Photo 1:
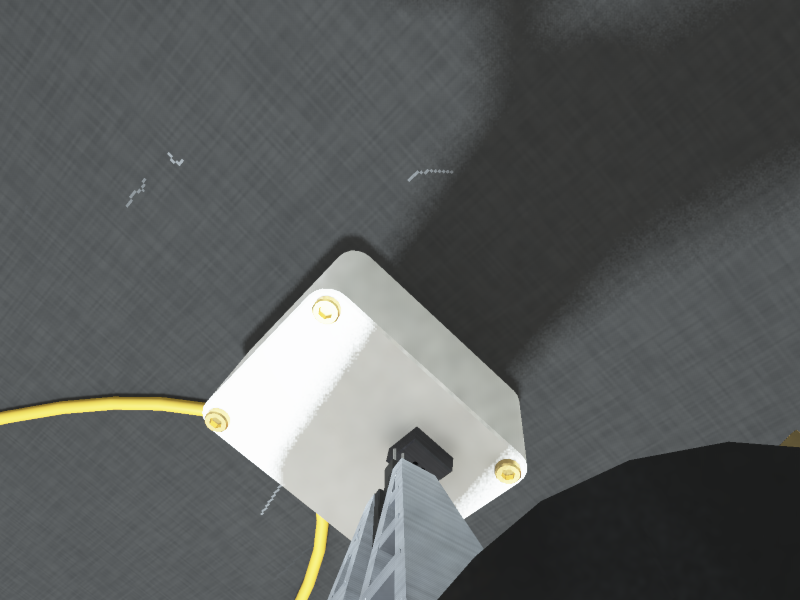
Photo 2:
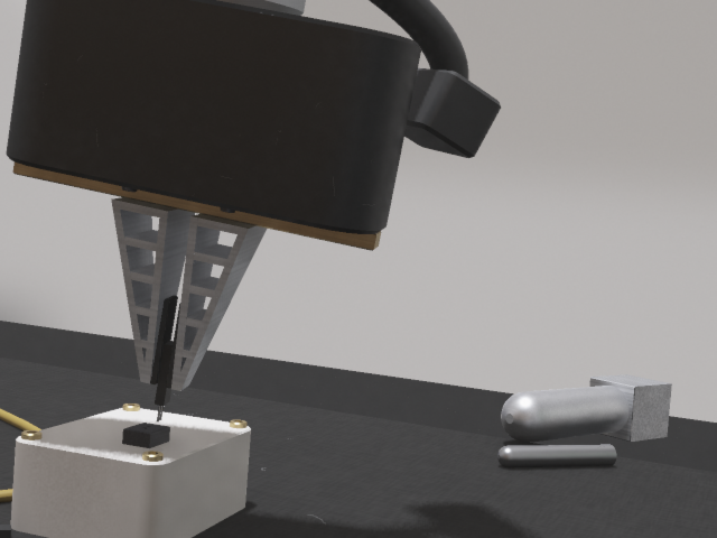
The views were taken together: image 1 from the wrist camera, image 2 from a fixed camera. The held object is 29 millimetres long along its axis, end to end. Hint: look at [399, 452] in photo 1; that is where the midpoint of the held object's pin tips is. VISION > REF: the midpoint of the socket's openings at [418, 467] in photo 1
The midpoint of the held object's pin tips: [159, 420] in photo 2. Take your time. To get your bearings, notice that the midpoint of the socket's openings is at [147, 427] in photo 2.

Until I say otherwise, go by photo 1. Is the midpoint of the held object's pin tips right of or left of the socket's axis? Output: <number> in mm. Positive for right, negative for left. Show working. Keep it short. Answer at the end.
Leading end at [399, 452], socket at [418, 467]
Gap along the axis ≈ 1.2 mm
Pushed straight in, it lands at [399, 449]
Its miss has a component of 21.9 px left
Scale that way ≈ 3.92 px/mm
Offset = 21.9 / 3.92 = 5.6 mm
So: -5.6

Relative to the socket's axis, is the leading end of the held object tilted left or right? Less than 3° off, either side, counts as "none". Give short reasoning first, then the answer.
Leading end at [399, 452]
10 mm back along its center line: [399, 478]
If it were straight, that would be at [393, 479]
The difference has a component of 5.8 px right
At about 4.27 px/mm, that's 5.8 / 4.27 = 1.4 mm
Its back end leans asin(1.4 / 10) = 8° that way, so its leading end points left
So: Left

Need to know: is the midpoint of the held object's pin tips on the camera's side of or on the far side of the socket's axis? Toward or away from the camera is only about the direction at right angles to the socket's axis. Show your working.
Photo 1: leading end at [399, 452], socket at [418, 467]
Photo 2: leading end at [159, 420], socket at [147, 427]
Let g be the gap along the axis, d the offset away from photo 1's camera, and s the offset to the right in photo 1
s ≈ -5.6 mm
In photo 1 it looks -2.7 mm out along the axis: 0.65 g + 0.76 d + 0.02 s = -2.7
In photo 2 it looks 2.5 mm out along the axis: 0.98 g - 0.02 d - 0.22 s = 2.5
Solving: g = 1.2 mm, d = -4.4 mm
So: Camera's side

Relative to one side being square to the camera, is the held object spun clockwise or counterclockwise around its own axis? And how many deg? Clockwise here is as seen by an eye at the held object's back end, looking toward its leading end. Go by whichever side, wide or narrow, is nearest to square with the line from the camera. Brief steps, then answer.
Across its leading end, its midline runs from [393, 449] to [405, 455]
Square to the camera, that would run from [392, 452] to [406, 452]
So it's rolled about 33° clockwise
So: Clockwise, 33°

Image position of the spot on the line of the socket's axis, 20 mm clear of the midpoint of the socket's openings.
[409, 527]

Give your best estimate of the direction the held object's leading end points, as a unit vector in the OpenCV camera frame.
[-0.01, -0.34, 0.94]

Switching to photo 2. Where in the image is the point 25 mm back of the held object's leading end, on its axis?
[170, 353]

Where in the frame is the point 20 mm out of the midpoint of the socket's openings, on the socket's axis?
[150, 370]

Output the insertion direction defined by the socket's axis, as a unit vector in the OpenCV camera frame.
[-0.08, 1.00, 0.05]

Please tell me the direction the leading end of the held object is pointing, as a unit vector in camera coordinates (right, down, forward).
[-0.19, 0.97, 0.16]

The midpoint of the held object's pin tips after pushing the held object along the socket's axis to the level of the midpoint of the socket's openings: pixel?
[158, 424]

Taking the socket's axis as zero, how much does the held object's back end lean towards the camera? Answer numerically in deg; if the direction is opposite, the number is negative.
7

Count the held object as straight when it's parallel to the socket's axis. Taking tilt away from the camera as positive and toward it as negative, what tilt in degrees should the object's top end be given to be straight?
+7°
